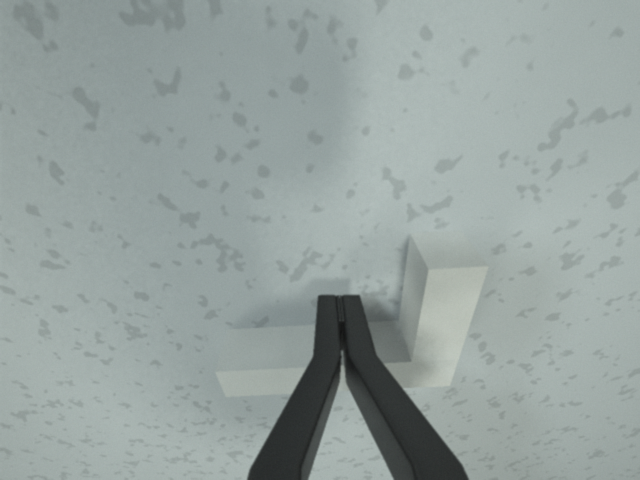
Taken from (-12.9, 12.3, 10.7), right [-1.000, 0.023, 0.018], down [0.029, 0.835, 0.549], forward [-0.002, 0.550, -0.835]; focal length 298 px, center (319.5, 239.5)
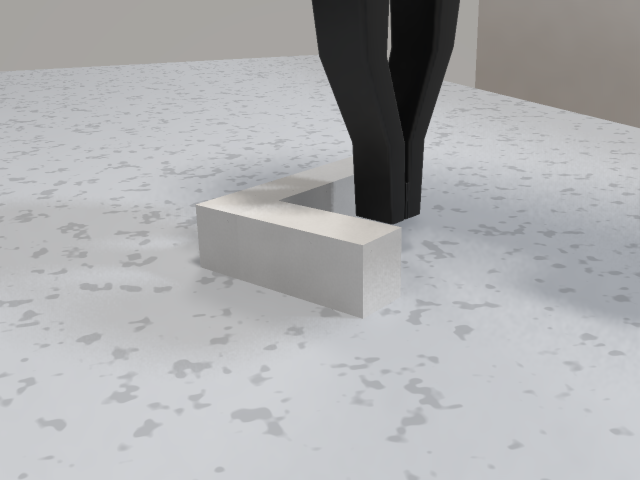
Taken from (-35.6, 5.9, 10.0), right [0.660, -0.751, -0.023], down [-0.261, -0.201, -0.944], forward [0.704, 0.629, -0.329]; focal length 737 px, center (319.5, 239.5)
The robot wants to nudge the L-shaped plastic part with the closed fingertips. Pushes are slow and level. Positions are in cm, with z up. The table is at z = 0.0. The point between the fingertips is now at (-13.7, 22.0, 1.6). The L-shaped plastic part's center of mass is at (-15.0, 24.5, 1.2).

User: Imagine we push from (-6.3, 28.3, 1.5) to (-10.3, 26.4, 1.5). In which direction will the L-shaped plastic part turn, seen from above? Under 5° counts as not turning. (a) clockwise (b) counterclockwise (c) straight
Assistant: a
